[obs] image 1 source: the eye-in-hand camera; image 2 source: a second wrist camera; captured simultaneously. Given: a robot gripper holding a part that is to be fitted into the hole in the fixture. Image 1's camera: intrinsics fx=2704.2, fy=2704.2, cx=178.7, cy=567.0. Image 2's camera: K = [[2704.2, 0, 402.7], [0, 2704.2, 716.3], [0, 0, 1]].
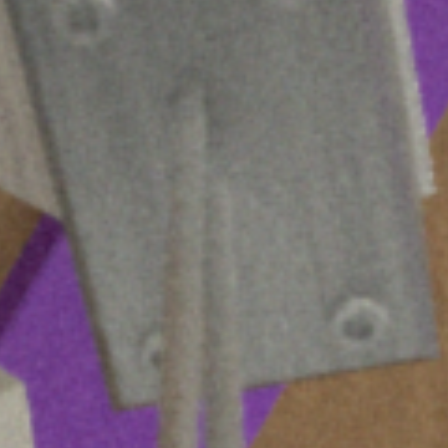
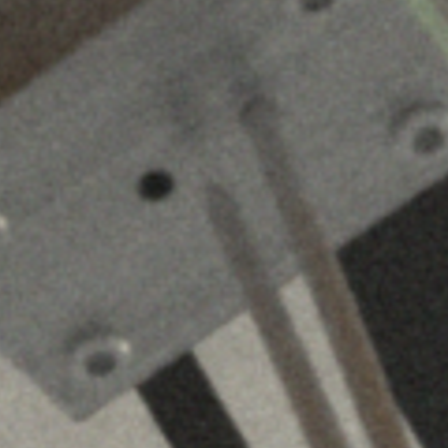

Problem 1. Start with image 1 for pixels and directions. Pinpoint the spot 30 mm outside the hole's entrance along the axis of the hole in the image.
(209, 431)
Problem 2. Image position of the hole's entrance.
(213, 205)
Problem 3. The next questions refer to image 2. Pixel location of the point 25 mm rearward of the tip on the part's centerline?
(313, 411)
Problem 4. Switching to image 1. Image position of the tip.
(212, 171)
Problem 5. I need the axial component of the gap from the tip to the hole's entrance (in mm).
1.7 mm
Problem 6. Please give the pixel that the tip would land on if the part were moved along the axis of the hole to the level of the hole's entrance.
(212, 160)
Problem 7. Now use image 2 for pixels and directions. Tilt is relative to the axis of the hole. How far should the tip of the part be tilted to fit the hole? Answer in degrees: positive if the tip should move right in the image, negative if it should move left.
+3°
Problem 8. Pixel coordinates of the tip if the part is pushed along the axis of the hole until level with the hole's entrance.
(203, 162)
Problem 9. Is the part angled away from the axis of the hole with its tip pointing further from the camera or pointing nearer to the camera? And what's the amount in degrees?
Nearer, 1 degree
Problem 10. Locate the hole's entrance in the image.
(155, 186)
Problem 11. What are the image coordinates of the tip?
(208, 177)
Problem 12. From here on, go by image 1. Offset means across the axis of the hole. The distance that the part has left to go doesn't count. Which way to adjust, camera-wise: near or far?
Far.
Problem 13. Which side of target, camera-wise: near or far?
Near.
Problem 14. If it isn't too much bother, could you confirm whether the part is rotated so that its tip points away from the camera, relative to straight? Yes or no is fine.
Yes
